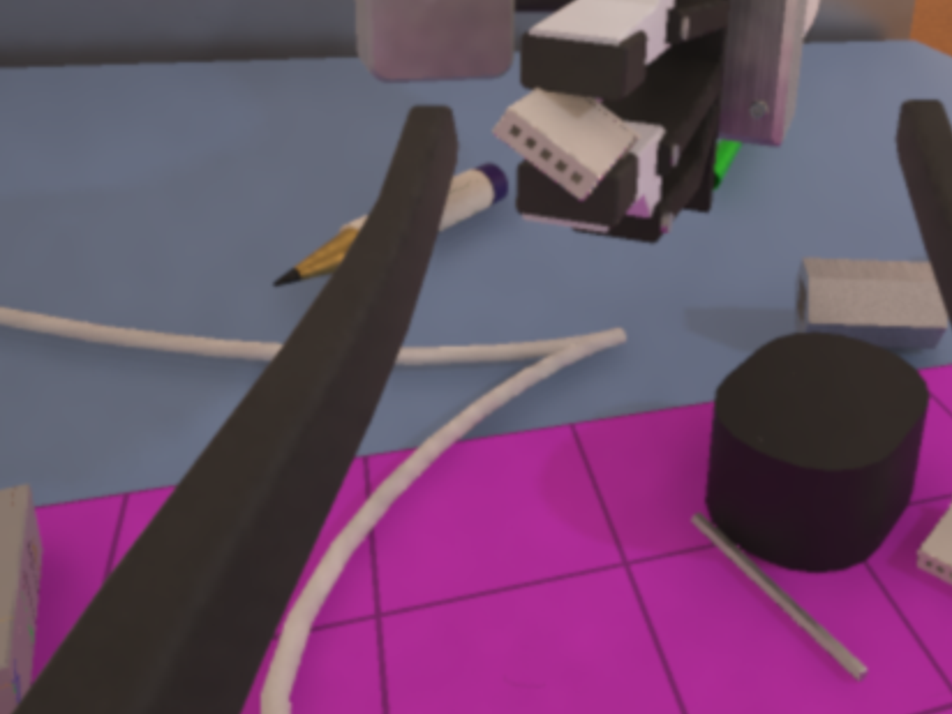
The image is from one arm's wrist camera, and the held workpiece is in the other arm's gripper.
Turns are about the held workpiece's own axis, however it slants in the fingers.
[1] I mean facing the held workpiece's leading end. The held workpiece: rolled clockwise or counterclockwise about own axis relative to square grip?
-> Clockwise
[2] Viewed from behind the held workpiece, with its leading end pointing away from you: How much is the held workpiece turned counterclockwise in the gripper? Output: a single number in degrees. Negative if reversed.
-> 32
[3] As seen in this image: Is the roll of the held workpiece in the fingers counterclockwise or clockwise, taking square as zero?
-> Clockwise
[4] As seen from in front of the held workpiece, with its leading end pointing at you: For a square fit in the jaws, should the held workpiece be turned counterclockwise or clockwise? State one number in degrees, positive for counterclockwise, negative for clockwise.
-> 32
